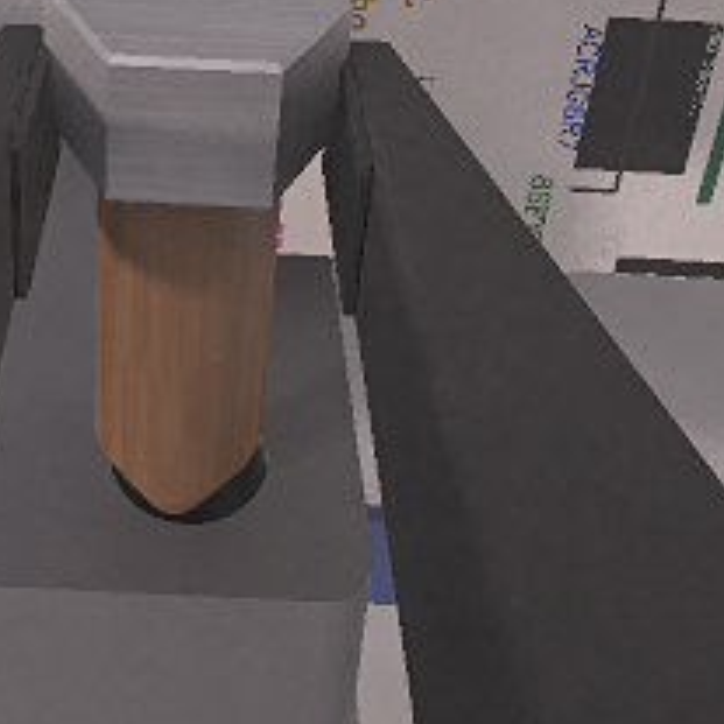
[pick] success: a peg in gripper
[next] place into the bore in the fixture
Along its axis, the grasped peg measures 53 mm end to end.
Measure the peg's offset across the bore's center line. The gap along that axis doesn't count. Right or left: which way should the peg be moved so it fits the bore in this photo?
right
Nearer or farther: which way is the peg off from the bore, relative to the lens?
Nearer
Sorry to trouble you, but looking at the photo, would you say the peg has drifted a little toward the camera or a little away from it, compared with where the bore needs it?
toward
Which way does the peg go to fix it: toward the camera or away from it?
Away from the camera, 5 mm.
